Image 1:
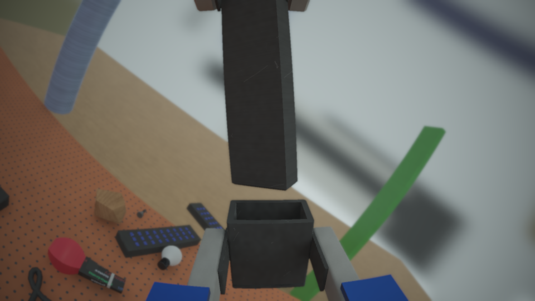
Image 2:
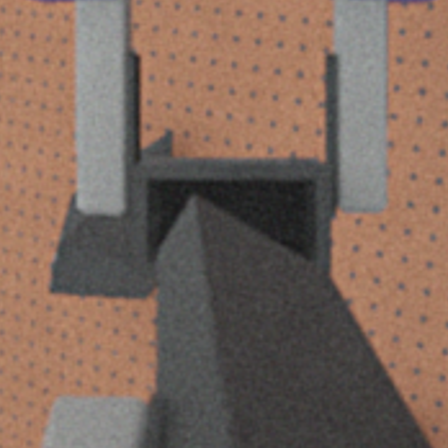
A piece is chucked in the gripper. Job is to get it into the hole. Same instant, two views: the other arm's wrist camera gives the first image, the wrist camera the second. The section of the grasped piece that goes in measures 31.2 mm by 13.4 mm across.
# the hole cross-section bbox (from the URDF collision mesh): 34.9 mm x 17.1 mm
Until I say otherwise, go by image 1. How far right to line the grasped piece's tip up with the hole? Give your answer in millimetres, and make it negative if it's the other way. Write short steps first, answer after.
Leading end at [264, 184], hole at [269, 210]
Gap along the axis ≈ 11.4 mm
Pushed straight in, it lands at [264, 203]
Its miss has a component of 5.8 px left
Scale that way ≈ 1.95 px/mm
Offset = 5.8 / 1.95 = 3.0 mm
Answer: 3.0
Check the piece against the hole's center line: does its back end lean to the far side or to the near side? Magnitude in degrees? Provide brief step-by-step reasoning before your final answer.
If it were straight, the piece would be seen about 66° from end-on
It's seen about 72° from end-on
Its back end leans 72 - 66 = 6° to the far side, so its leading end points to the near side
Answer: Far side, 6°
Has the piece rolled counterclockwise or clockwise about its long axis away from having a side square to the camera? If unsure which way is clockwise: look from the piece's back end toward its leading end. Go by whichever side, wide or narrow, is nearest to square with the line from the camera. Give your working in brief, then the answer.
Across its leading end, its midline runs from [240, 181] to [290, 187]
Square to the camera, that would run from [235, 185] to [292, 182]
So it's rolled about 31° clockwise
Answer: Clockwise
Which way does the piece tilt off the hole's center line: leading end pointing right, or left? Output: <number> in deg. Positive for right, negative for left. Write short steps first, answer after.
Leading end at [264, 184]
50 mm back along its center line: [258, 83]
If it were straight, that would be at [265, 83]
The difference has a component of 8.0 px left
At about 2.13 px/mm, that's 8.0 / 2.13 = 3.8 mm
Its back end leans asin(3.8 / 50) = 4° that way, so its leading end points right
Answer: 4
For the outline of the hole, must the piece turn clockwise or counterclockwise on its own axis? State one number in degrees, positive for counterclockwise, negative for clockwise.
32
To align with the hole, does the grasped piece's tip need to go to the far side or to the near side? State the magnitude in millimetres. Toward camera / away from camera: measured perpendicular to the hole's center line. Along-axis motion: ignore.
Near side, 7.0 mm
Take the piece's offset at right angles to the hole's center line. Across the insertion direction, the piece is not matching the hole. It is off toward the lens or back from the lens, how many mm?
Back from the lens, 7.0 mm.
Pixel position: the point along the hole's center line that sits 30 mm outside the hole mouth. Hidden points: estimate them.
[271, 153]
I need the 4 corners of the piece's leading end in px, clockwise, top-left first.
[234, 184], [246, 178], [295, 183], [285, 190]
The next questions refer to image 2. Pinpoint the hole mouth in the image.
[231, 221]
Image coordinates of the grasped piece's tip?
[244, 262]
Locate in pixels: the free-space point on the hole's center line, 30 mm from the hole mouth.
[229, 235]
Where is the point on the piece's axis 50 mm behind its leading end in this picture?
[267, 341]
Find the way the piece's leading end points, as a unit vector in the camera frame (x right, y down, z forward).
[-0.12, -0.06, 0.99]
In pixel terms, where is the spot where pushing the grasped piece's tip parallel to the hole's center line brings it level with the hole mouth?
[244, 255]
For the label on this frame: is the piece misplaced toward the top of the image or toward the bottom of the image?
Bottom
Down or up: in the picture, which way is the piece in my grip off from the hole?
down
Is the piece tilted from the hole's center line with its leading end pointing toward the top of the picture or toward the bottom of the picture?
Up
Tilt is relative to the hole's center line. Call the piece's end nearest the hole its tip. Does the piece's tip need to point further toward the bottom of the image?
Yes
